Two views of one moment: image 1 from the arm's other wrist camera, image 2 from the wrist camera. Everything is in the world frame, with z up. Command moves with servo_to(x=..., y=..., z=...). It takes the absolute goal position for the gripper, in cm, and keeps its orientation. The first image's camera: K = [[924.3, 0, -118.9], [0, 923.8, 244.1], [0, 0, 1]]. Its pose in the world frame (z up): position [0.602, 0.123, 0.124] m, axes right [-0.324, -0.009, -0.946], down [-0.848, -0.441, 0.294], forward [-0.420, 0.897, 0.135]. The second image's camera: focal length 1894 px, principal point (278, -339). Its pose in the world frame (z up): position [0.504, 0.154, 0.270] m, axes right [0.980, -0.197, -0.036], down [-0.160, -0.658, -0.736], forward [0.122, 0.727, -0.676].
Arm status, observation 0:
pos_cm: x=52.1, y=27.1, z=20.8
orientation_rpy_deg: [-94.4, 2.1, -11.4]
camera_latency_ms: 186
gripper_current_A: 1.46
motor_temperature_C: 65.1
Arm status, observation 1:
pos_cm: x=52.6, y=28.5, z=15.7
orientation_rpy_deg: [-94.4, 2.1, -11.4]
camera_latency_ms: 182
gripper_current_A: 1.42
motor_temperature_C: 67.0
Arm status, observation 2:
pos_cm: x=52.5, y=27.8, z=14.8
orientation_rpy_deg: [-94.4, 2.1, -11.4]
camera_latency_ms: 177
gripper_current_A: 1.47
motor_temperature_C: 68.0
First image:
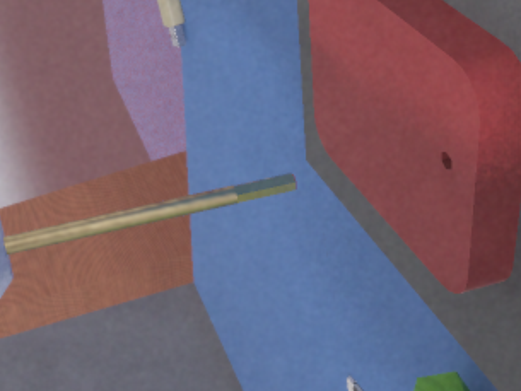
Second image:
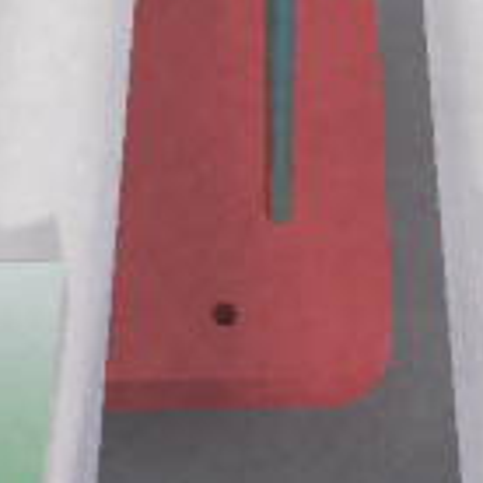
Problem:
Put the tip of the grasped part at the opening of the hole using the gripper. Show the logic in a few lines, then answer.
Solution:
Now at x=52.5, y=27.8, z=14.8
Move by x=-0.7, y=0.4, z=-2.7
x: 52.5 - 0.7 = 51.8
y: 27.8 + 0.4 = 28.2
z: 14.8 - 2.7 = 12.1
Answer: servo_to(x=51.8, y=28.2, z=12.1)
